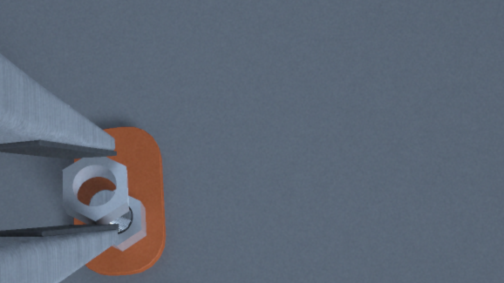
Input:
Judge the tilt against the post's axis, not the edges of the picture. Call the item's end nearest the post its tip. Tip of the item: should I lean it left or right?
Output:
Right.
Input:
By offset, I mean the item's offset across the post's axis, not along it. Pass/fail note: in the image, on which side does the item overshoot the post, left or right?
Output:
Right
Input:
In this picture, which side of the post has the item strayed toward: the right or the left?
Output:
It has strayed toward the right.
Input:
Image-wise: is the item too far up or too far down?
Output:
Too far down
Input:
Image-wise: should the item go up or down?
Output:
Up
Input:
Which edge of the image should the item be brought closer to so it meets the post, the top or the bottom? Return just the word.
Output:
top
